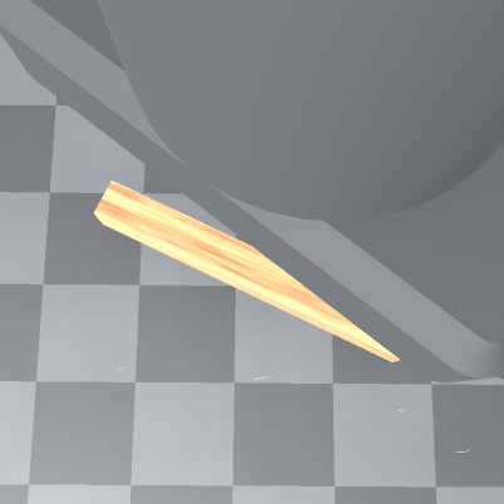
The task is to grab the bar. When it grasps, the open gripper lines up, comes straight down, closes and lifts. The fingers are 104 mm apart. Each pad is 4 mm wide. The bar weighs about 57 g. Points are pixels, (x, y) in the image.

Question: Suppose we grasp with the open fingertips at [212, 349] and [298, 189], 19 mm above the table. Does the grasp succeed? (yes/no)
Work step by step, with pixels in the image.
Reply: Way in: clear.
The fingers overlap it by 4 mm from their tips.
Width at the pads: 21 mm
Once gripped, the pads press on it head-on.
Weight: about 57 g
Center of mass: [253, 272], 1 mm horizontally from the middle of where it's gripped
The pads can hold that.
Answer: yes
